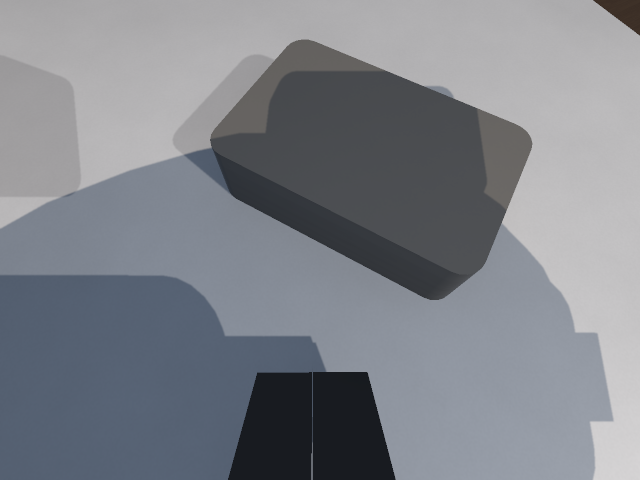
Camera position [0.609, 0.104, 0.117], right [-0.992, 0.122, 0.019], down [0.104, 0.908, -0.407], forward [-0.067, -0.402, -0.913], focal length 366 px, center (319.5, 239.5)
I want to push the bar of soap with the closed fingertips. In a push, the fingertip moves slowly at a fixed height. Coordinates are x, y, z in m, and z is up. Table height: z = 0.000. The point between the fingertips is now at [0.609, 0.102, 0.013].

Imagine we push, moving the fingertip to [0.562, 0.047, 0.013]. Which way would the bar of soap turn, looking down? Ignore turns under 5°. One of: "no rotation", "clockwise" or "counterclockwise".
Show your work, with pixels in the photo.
The push goes from [312, 394] to [435, 197].
In the photo, it goes mostly up.
The center of mass is at [366, 163].
The push's line passes right of the center of mass.
Pushing up, right of the center of mass, turns it counterclockwise.
Answer: counterclockwise
